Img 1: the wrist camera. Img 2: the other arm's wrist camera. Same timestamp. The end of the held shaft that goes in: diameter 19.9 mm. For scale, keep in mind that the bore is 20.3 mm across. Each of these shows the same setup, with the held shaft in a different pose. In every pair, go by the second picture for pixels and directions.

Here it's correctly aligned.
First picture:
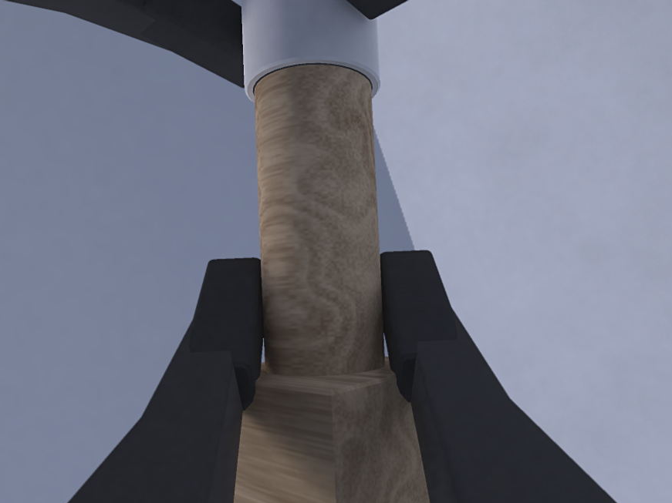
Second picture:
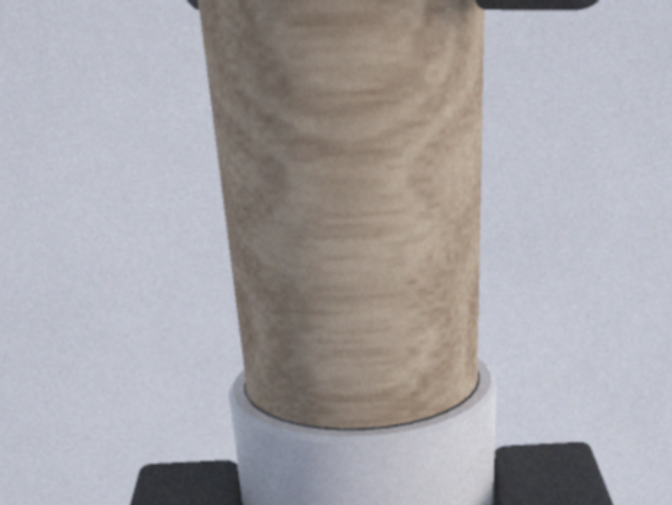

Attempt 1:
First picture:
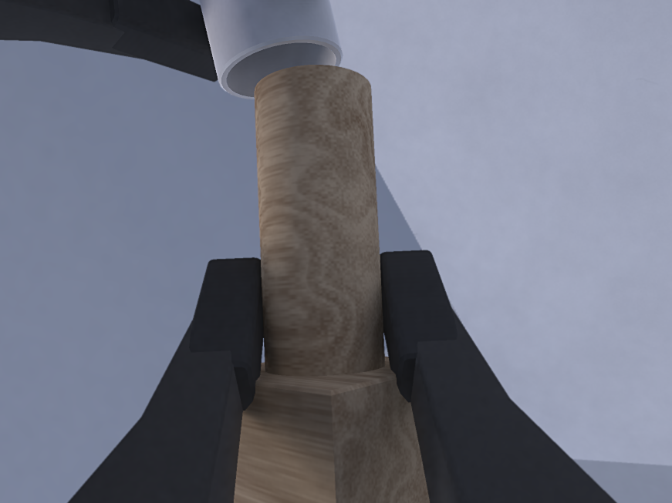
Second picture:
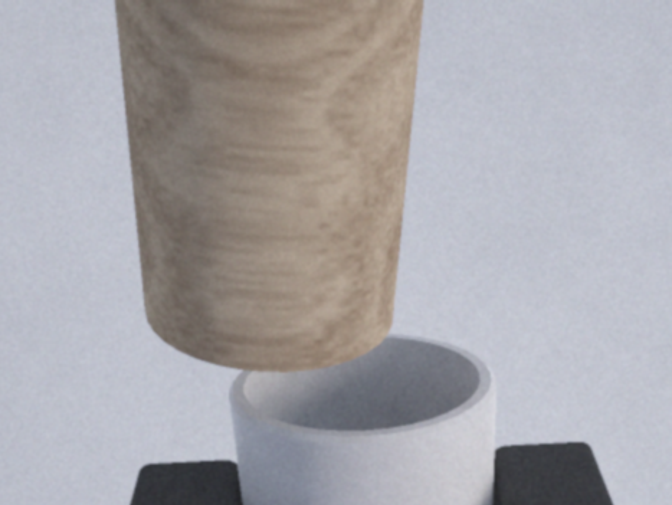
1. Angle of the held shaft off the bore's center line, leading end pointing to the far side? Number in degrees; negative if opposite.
+9.3
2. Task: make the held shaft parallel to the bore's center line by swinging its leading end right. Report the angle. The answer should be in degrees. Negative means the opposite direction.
+5.9
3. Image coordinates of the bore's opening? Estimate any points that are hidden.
(362, 378)
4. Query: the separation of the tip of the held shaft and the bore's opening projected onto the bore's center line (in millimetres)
7.1 mm

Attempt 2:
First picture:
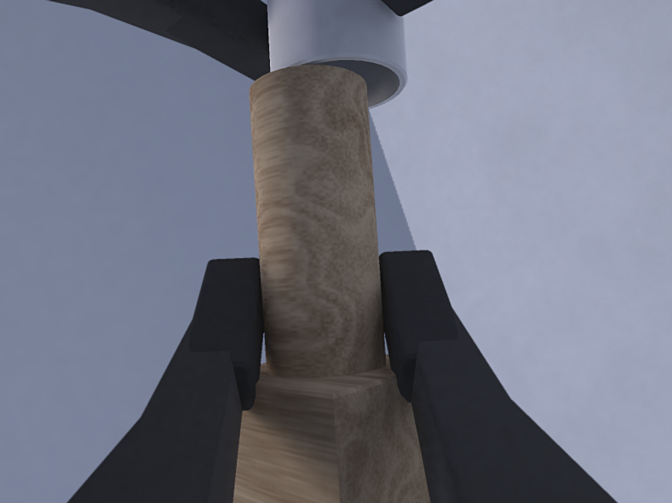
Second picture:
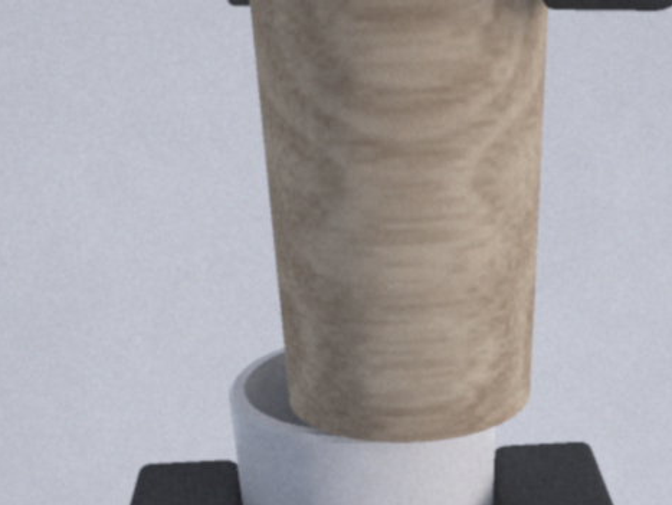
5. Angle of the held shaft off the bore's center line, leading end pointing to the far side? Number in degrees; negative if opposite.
-1.0
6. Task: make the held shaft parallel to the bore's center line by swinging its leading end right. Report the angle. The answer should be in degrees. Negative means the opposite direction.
-0.2
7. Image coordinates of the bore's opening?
(362, 378)
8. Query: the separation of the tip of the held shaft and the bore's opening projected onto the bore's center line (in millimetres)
0.3 mm

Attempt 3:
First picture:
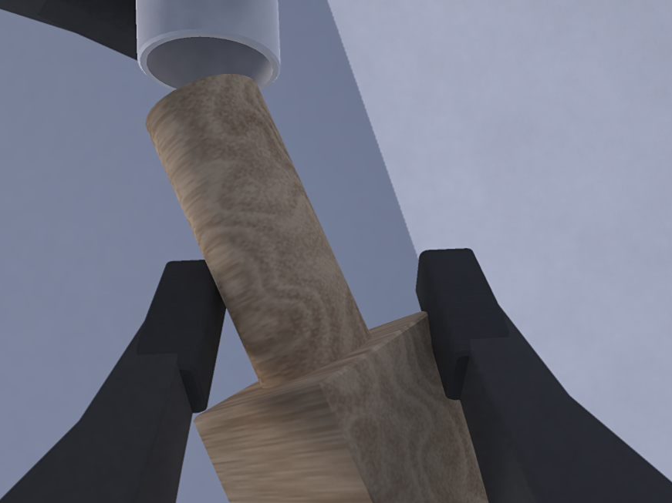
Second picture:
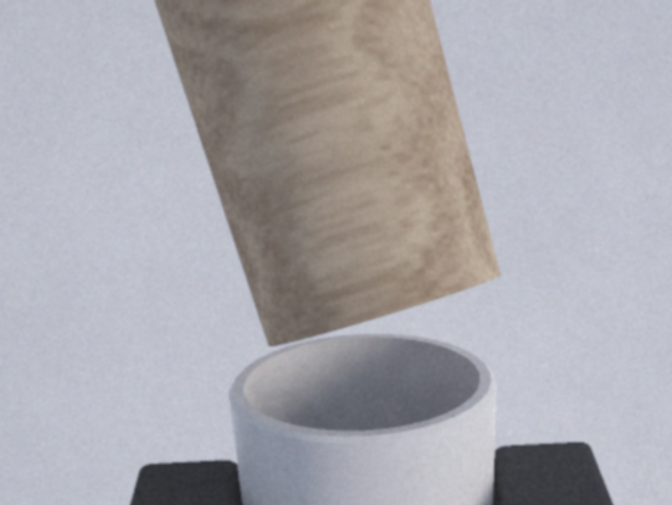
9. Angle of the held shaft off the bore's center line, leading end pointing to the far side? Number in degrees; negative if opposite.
-16.5
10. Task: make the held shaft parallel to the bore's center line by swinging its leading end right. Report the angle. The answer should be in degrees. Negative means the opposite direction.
-14.3
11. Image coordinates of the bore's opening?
(362, 378)
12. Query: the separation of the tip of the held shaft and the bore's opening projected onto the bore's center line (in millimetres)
6.1 mm

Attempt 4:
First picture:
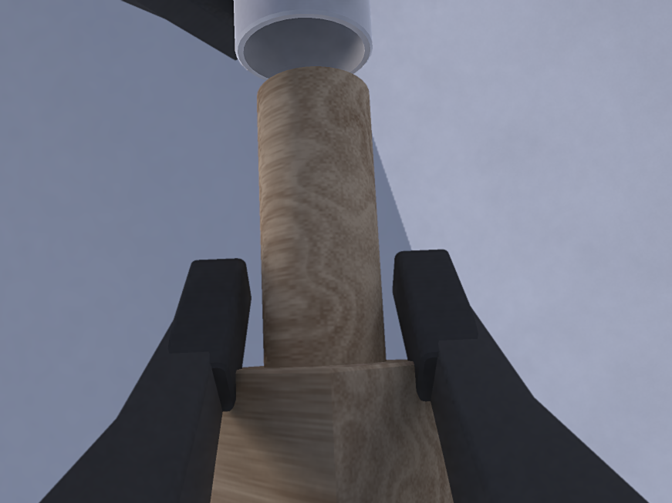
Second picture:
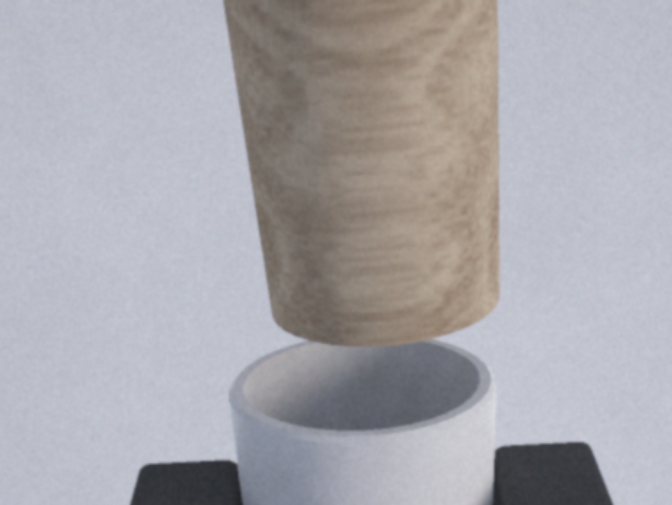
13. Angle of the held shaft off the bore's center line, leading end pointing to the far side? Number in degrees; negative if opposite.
+2.7
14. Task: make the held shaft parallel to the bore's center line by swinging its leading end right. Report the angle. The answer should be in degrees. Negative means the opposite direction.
-2.5
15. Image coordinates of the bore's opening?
(362, 378)
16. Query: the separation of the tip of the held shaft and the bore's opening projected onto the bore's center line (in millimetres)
5.5 mm
